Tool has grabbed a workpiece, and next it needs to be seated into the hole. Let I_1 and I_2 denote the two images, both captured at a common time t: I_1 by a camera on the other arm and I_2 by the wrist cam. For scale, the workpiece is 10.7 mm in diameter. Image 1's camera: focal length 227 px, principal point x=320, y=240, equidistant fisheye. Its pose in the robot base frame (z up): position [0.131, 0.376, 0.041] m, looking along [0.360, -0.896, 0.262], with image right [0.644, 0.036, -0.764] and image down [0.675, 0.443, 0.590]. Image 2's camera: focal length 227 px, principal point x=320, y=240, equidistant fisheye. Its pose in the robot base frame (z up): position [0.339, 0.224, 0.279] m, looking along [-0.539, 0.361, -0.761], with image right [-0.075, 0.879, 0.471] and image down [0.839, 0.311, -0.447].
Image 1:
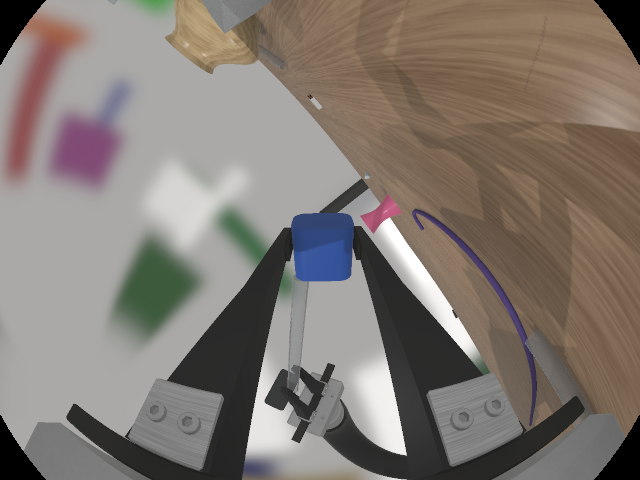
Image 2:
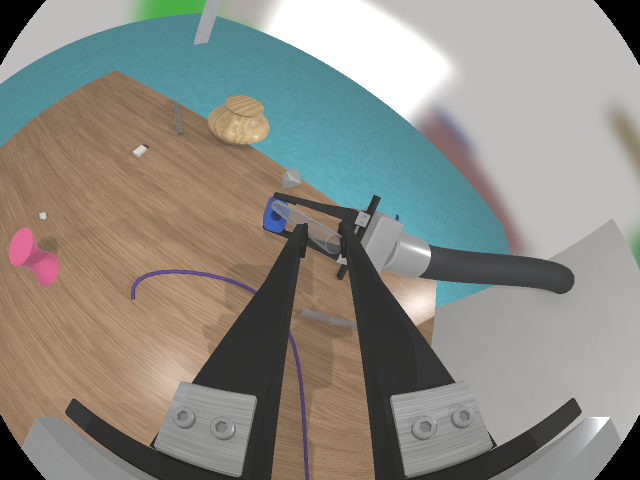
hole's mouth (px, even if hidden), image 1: x=319, y=269
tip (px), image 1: x=301, y=277
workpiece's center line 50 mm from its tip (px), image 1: x=296, y=334
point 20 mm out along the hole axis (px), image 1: x=320, y=294
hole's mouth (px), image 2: x=276, y=215
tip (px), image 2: x=276, y=205
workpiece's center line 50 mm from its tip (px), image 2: x=290, y=214
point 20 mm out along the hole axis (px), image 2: x=277, y=221
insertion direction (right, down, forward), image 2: [-0.24, -0.37, 0.90]
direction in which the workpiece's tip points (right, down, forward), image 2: [-0.40, -0.29, 0.87]
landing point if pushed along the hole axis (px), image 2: x=276, y=203
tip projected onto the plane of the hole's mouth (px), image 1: x=300, y=265
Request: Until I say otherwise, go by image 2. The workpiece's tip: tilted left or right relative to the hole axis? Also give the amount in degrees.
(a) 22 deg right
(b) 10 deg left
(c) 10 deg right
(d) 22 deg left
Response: b
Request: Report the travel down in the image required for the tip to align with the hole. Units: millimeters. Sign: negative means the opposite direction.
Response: +13.1
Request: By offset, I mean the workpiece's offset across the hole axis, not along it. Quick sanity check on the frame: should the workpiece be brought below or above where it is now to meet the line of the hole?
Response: Below
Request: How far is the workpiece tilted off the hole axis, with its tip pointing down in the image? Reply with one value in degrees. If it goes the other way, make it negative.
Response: +4
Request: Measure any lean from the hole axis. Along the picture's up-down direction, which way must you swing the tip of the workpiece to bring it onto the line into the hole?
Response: Upward
